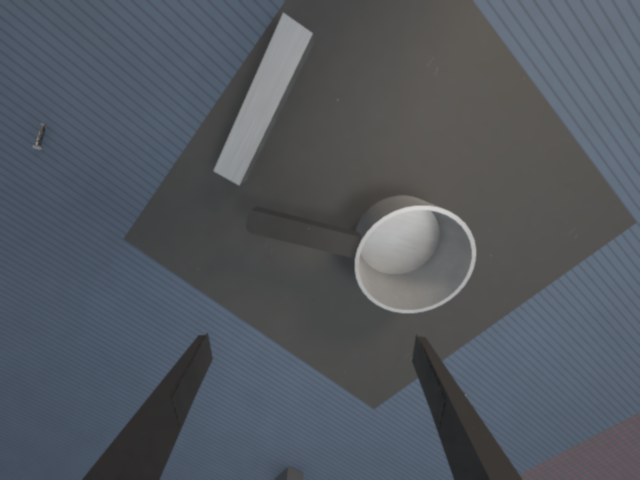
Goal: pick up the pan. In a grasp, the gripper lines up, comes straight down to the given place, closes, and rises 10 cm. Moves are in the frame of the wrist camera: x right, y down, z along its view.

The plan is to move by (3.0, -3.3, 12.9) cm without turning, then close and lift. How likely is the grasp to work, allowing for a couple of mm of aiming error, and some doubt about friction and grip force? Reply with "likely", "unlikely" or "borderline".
borderline

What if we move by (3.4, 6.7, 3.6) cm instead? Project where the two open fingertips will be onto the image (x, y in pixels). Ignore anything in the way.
(288, 432) and (449, 434)

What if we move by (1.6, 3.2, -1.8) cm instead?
(231, 437) and (464, 439)

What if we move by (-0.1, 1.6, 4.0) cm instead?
(232, 348) and (390, 349)

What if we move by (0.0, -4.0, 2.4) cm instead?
(226, 262) and (399, 263)

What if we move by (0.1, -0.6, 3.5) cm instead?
(233, 316) and (395, 317)

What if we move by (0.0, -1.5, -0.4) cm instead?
(207, 319) and (416, 320)

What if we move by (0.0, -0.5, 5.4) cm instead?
(241, 309) and (387, 310)

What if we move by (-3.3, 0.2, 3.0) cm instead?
(174, 331) and (340, 332)
